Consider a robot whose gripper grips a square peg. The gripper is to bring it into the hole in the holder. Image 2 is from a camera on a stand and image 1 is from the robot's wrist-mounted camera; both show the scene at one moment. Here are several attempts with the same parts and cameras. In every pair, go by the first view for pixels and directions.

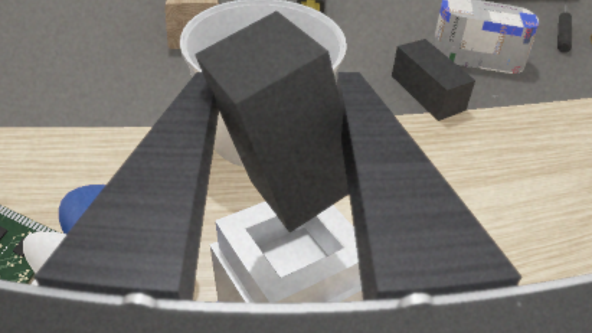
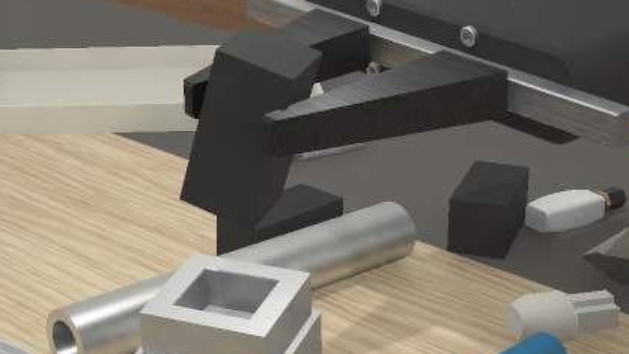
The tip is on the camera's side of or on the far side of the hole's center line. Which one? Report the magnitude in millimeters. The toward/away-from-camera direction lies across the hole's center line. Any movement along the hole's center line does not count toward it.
Camera's side, 4 mm

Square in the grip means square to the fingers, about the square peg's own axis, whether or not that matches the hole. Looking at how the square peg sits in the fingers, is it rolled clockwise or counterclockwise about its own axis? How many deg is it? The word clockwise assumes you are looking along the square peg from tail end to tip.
Counterclockwise, 30 degrees
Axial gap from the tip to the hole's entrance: 25 mm

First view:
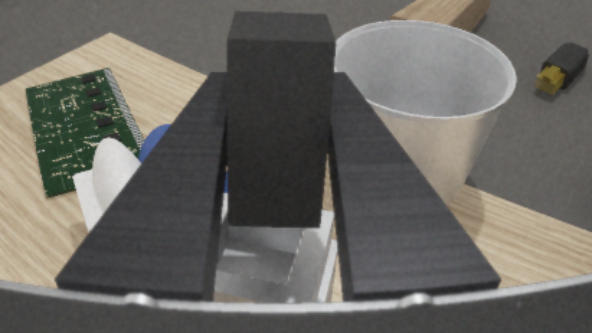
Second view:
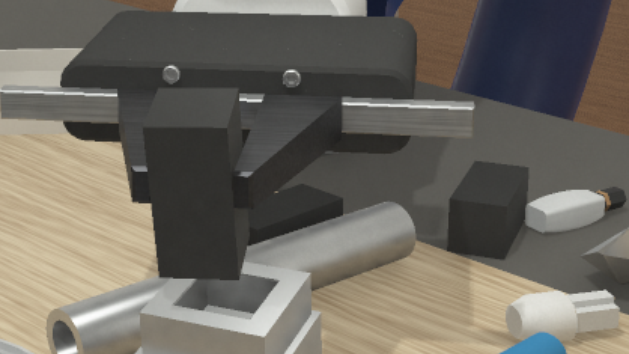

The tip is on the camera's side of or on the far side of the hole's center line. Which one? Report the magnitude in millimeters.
Far side, 3 mm

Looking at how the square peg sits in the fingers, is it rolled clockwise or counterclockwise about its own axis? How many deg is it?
0 degrees
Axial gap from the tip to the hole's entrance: 12 mm
